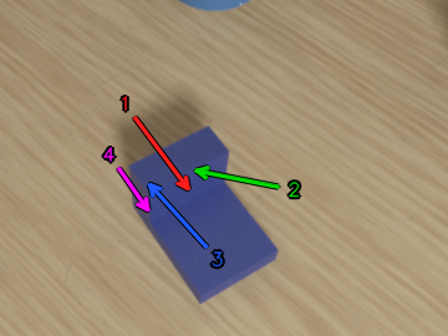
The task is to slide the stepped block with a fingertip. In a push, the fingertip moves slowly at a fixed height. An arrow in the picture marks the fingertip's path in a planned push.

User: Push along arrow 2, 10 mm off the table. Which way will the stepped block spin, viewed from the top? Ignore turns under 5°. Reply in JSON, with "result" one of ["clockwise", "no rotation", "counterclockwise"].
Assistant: {"result": "counterclockwise"}
